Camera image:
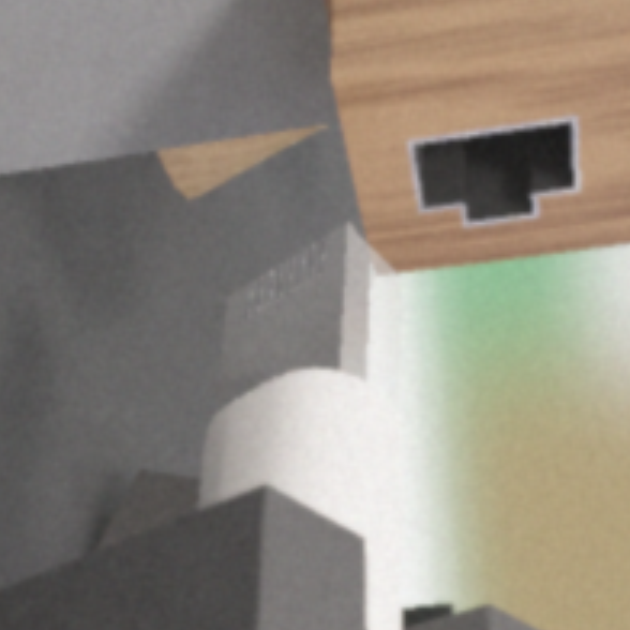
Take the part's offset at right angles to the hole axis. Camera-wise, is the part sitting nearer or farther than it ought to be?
farther
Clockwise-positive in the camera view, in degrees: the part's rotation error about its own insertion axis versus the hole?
-28°
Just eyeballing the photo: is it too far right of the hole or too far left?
It's too far left.
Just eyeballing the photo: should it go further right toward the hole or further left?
It should go further right.
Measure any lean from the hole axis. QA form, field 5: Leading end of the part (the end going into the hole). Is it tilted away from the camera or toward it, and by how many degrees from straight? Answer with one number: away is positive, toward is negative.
8°
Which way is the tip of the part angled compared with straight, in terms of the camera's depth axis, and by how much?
Away from the camera, 8°
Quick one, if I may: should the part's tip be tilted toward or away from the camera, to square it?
Toward
